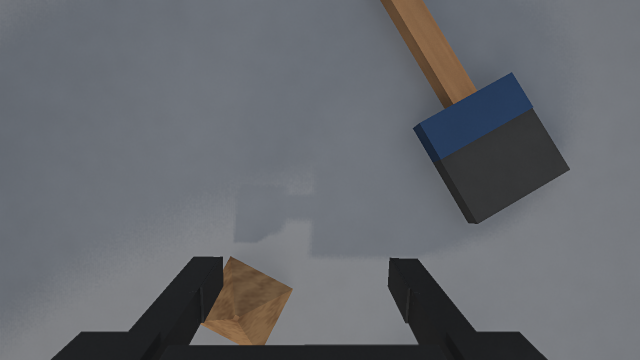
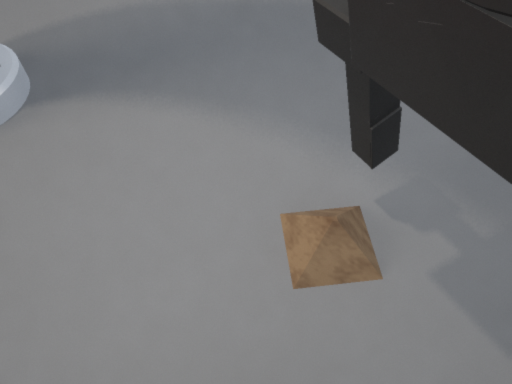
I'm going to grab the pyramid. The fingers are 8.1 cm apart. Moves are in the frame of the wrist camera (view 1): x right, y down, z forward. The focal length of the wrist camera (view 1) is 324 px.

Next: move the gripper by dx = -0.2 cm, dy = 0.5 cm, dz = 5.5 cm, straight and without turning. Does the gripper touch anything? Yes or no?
Yes

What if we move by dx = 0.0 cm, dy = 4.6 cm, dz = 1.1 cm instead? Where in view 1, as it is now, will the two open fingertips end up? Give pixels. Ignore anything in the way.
(229, 353) and (384, 353)

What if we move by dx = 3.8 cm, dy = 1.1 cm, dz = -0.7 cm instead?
(301, 297) and (472, 298)

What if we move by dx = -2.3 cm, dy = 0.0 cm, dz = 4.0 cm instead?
(205, 252) and (337, 253)
